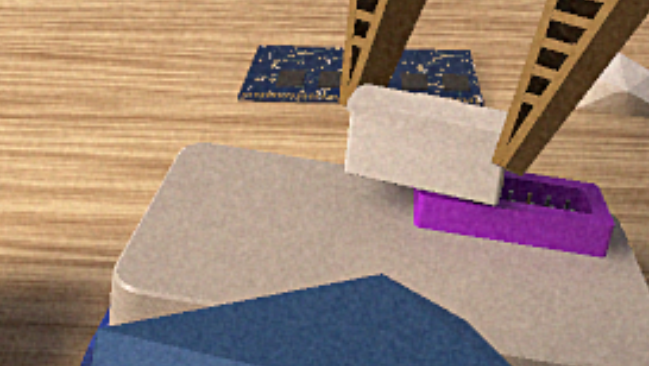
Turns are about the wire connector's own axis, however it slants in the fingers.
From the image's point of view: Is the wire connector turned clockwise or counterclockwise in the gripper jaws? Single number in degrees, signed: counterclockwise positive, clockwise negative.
21
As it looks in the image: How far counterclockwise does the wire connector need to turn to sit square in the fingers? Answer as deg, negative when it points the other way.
-21
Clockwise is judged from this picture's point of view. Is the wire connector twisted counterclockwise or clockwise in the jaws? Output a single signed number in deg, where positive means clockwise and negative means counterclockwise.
-21
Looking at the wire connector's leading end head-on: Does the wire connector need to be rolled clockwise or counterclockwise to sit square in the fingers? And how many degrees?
Counterclockwise, 21 degrees
